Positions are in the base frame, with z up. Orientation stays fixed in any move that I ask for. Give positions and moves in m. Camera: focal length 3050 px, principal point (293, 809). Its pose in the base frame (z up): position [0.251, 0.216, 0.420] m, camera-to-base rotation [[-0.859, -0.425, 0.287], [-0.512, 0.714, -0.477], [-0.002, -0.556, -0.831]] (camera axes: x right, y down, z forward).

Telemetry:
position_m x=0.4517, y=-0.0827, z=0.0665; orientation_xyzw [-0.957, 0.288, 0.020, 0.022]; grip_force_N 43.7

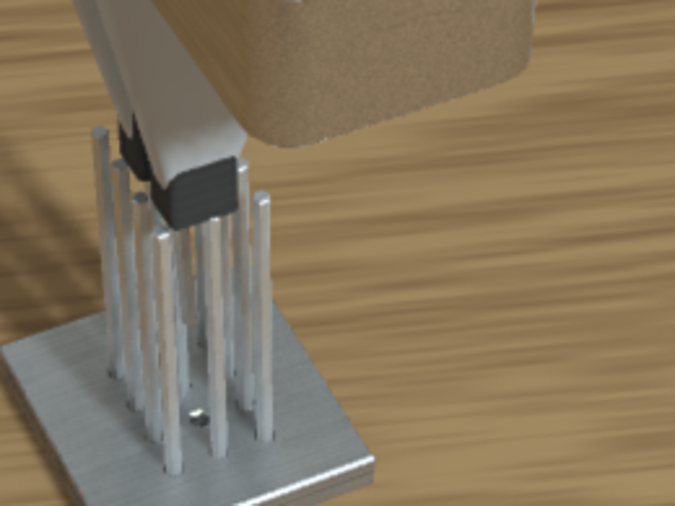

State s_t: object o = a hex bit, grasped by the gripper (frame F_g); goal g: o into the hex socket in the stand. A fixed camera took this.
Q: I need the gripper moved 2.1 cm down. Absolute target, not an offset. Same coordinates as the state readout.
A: x=0.4517, y=-0.0827, z=0.0455
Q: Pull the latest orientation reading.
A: [-0.957, 0.288, 0.020, 0.022]
